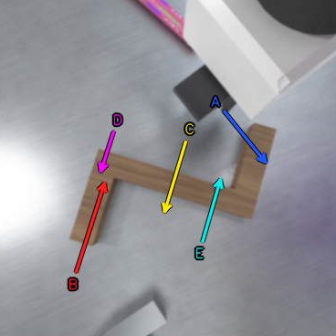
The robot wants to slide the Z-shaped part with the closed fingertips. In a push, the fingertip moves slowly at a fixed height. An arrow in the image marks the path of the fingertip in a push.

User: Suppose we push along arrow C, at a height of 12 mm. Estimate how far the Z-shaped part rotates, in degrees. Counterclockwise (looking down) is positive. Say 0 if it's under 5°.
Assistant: 0
